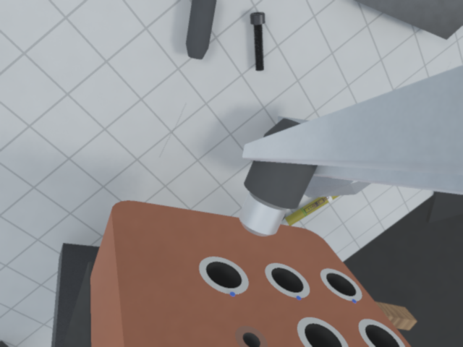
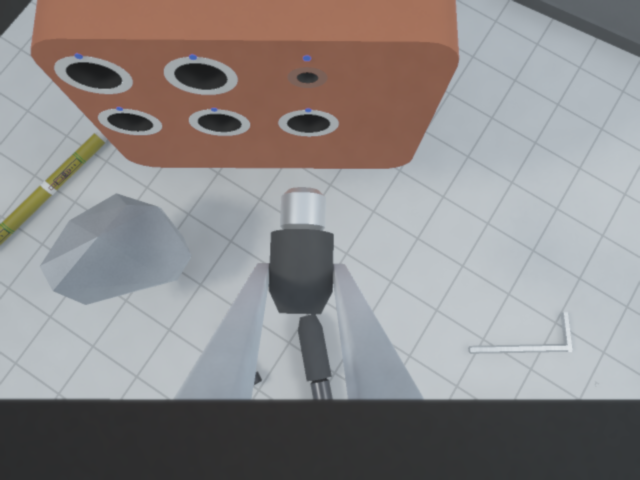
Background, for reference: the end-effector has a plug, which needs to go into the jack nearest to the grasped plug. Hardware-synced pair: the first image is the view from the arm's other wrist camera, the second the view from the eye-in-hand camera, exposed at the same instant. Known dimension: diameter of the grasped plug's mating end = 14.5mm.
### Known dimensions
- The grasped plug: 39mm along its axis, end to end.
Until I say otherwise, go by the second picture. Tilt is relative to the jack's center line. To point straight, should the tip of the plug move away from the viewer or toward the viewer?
away
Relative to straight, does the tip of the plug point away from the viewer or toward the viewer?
toward
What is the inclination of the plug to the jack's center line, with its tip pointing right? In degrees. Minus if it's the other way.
+1
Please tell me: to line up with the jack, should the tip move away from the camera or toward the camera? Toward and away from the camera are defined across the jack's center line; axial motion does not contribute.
Away
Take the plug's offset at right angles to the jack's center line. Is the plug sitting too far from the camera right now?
No
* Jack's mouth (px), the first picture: (224, 274)
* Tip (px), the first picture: (255, 228)
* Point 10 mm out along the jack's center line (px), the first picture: (233, 254)
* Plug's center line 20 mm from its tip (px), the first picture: (277, 178)
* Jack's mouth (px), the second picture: (308, 123)
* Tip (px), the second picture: (303, 190)
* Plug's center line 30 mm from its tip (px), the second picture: (300, 284)
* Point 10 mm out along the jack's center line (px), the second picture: (308, 151)
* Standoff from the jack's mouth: 24.6 mm
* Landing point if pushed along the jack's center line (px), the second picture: (304, 119)
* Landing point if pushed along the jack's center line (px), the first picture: (229, 280)
